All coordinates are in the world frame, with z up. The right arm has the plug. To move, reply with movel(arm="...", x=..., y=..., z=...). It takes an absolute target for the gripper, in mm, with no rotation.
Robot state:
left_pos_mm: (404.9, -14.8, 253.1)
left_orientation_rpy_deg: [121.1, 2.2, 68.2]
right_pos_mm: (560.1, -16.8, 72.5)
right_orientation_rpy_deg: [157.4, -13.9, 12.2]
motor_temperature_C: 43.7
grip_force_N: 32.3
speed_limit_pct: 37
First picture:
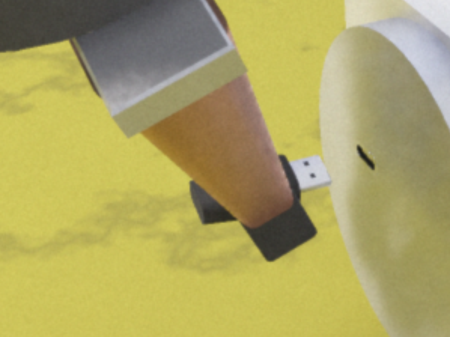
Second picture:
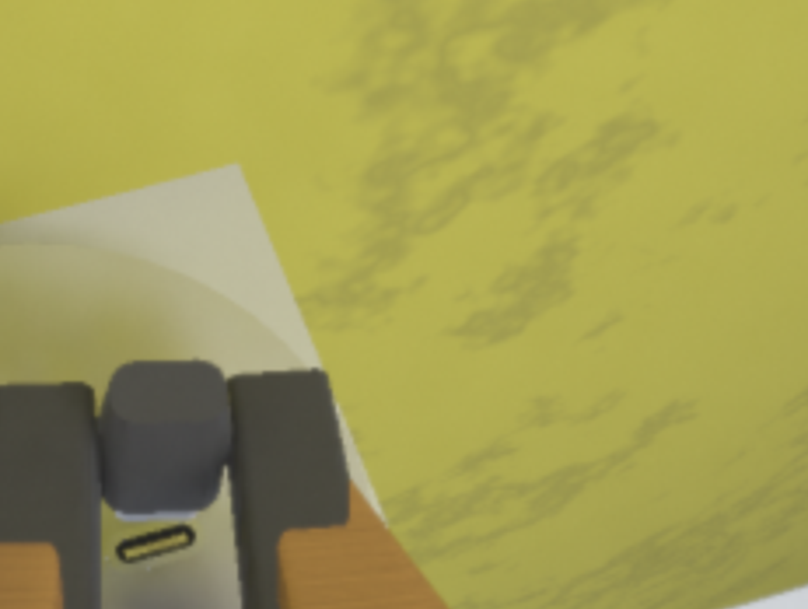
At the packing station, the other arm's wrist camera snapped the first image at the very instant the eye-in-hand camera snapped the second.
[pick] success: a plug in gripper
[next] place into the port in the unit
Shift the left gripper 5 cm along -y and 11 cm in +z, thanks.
movel(arm="left", x=404.9, y=-64.8, z=363.1)
